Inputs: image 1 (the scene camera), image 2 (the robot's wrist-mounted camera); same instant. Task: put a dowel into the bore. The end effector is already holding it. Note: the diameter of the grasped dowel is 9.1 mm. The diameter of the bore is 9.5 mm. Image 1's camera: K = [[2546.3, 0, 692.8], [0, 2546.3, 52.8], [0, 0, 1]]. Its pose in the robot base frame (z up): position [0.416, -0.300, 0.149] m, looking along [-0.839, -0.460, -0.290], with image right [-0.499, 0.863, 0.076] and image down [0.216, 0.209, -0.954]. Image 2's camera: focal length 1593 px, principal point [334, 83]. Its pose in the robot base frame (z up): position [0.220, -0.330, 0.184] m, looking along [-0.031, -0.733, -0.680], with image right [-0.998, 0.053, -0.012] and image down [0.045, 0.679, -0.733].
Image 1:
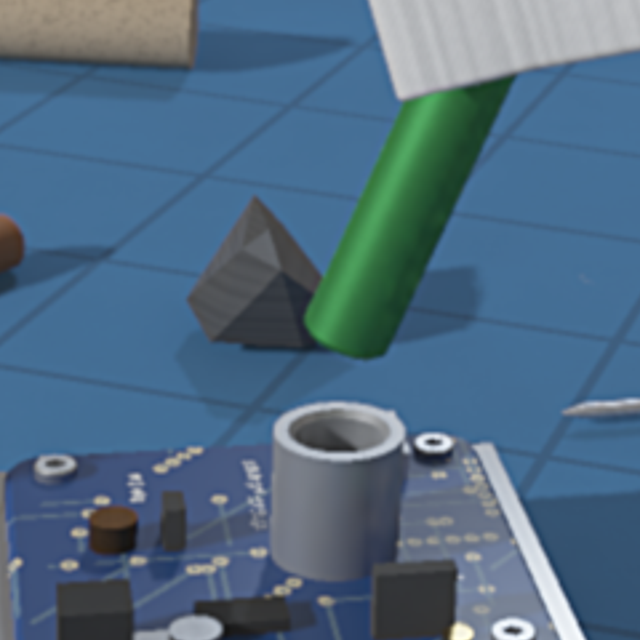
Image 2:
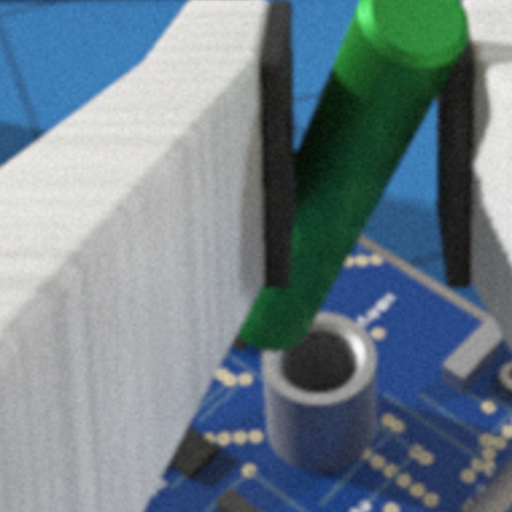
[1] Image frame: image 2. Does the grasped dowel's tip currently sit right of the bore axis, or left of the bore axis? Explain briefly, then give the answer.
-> Bottom at [270, 316], bore at [319, 357]
Gap along the axis ≈ 13.3 mm
Pushed straight in, it lands at [274, 387]
Its miss has a component of 45.7 px left
Scale that way ≈ 8.42 px/mm
Offset = 45.7 / 8.42 = 5.4 mm
Answer: Left

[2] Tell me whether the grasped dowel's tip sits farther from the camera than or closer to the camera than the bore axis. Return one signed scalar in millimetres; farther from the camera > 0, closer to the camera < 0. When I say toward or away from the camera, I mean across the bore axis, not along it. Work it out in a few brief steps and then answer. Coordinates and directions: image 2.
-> Image 2: bottom at [270, 316], bore at [319, 357]
Image 1: bottom at [343, 340], bore at [339, 430]
Let g be the gap along the axis, d the offset away from image 2's camera, and s the offset to the right in image 2
s ≈ -5.4 mm
In image 2 it looks 4.7 mm out along the axis: 0.61 g + 0.79 d + 0.02 s = 4.7
In image 1 it looks 9.0 mm out along the axis: 0.9 g + 0.26 d + 0.35 s = 9.0
Solving: g = 13.3 mm, d = -4.2 mm
Answer: -4.2

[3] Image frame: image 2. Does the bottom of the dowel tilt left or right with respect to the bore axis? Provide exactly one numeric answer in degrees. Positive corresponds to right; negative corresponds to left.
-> -12

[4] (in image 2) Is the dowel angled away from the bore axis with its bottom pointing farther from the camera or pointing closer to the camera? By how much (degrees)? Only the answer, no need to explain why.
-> Farther, 17°
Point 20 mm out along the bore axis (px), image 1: [346, 254]
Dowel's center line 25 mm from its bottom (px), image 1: [442, 126]
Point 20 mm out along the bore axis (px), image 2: [315, 246]
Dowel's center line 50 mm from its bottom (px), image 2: [377, 95]
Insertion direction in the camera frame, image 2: [0.01, 0.73, 0.68]
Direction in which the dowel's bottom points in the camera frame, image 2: [-0.22, 0.50, 0.84]
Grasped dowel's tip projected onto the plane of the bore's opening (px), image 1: [339, 459]

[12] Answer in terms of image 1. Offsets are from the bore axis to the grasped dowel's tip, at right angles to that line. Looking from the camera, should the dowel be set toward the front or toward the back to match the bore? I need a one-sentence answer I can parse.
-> It should be set toward the back.

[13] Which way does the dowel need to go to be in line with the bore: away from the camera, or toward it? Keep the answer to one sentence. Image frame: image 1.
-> It needs to go away from the camera.
